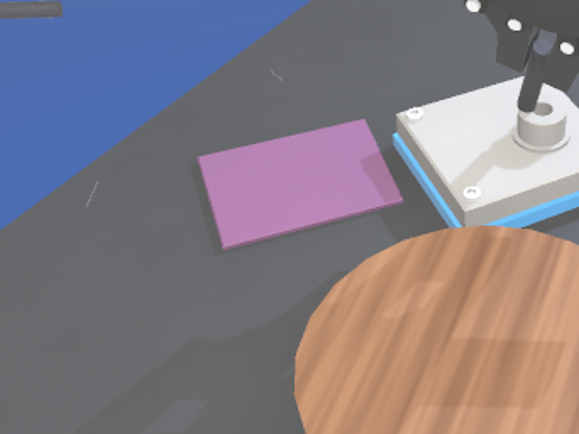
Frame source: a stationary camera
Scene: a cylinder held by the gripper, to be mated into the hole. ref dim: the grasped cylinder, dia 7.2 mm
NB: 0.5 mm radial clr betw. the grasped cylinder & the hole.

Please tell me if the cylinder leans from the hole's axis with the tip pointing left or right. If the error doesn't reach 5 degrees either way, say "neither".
Left
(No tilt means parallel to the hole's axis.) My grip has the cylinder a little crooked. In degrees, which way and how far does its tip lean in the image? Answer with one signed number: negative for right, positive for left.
9.4°
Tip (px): (526, 104)
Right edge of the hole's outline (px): (553, 109)
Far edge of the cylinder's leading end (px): (527, 97)
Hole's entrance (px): (542, 109)
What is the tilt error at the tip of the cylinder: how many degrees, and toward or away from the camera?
14.2° away from the camera
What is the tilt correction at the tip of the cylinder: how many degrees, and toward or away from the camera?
14.2° toward the camera
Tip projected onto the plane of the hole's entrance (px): (526, 107)
